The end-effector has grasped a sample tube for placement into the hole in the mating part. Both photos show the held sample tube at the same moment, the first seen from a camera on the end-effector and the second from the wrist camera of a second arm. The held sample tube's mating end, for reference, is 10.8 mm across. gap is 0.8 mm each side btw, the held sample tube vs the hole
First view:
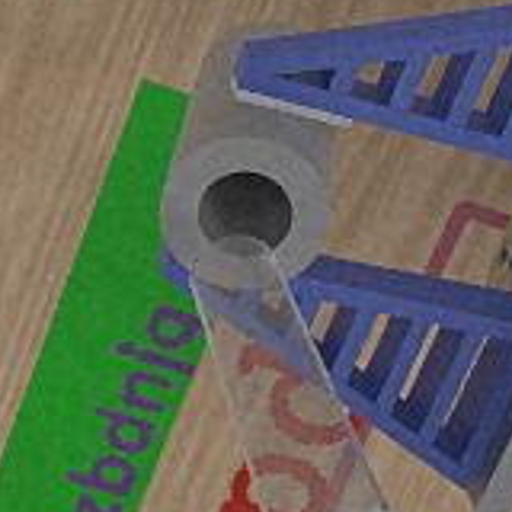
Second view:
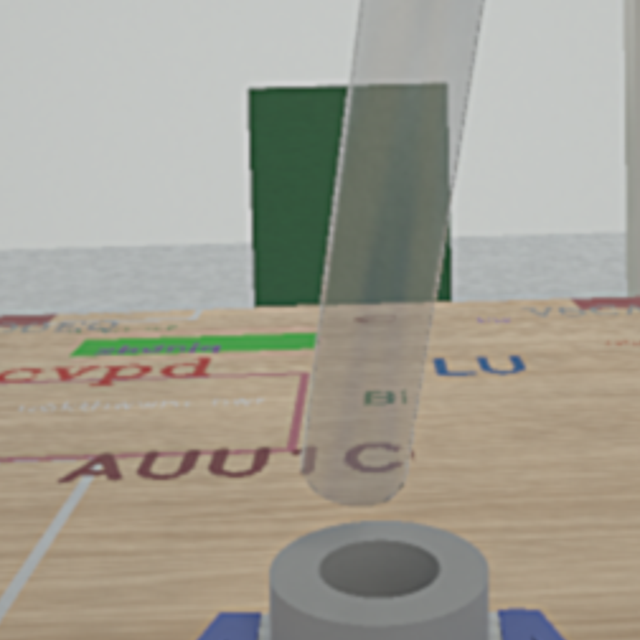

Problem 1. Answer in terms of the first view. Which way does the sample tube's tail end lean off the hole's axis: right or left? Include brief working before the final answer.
Leading end at (232, 271)
30 mm back along its center line: (286, 411)
If it were straight, that would be at (206, 429)
The difference has a component of 76.5 px right
At about 9.77 px/mm, that's 76.5 / 9.77 = 7.8 mm
Its tail end leans asin(7.8 / 30) = 15° that way, so its leading end points left
Answer: Right

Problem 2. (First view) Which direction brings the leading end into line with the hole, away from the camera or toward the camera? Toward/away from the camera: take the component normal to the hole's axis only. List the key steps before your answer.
The first view: leading end at (232, 271), hole at (245, 214)
The second view: leading end at (352, 475), hole at (379, 567)
Let g be the gap along the axis, d the offset away from the first view's camera, and s the offset to the right in the first view
s ≈ -0.3 mm
In the first view it looks 7.0 mm out along the axis: 0.49 g + 0.87 d = 7.0
In the second view it looks 8.5 mm out along the axis: 0.9 g - 0.09 d - 0.43 s = 8.5
Solving: g = 9.6 mm, d = 2.7 mm
Answer: Toward

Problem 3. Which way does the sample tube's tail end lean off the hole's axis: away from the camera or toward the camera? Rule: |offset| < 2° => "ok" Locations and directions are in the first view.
Toward
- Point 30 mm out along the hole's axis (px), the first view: (222, 351)
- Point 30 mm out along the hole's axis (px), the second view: (378, 275)
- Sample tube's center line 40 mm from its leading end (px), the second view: (408, 96)
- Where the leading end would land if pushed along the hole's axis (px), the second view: (353, 568)
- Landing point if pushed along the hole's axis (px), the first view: (239, 232)

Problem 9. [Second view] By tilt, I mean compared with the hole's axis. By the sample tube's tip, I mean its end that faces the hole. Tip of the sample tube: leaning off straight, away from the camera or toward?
Away

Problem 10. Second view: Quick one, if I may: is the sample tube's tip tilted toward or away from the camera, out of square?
Away
